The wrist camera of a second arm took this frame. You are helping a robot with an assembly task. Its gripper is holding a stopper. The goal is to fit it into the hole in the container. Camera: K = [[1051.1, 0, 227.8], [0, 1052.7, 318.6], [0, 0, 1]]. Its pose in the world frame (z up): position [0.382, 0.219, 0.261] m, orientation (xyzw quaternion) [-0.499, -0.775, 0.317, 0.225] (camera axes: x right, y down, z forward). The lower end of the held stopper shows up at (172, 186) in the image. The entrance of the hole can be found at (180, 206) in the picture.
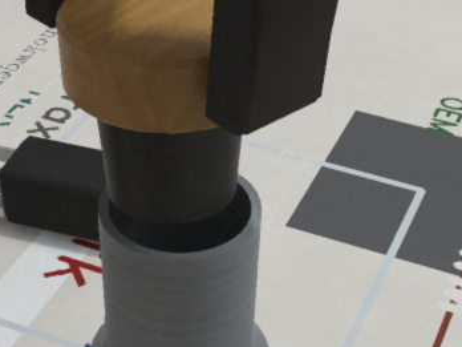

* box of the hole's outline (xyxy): [108, 163, 251, 252]
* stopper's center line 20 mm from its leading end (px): (169, 87)
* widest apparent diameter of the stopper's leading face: 128 px
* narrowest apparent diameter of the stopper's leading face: 73 px
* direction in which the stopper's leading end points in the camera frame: [-0.02, 0.75, 0.66]
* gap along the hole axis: 3 mm
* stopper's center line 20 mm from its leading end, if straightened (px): (171, 90)

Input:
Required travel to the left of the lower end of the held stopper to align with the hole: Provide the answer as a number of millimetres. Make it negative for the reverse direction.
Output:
-1

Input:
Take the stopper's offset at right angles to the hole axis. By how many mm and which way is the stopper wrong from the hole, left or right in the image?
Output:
1 mm left

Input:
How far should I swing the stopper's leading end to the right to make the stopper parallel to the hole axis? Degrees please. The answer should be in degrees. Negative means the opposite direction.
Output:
-1

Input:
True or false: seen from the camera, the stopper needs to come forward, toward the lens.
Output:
True

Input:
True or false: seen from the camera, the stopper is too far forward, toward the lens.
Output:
False

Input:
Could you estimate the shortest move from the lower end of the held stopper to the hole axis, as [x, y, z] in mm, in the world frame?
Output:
[0.7, 2.0, 0.0]

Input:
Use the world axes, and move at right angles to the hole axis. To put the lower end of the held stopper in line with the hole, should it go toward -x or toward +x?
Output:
+x

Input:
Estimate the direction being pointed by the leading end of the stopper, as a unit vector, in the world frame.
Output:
[0.04, 0.04, -1.00]

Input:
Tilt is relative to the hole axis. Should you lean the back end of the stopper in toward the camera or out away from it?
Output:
toward

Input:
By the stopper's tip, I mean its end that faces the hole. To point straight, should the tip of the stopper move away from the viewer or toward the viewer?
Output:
away
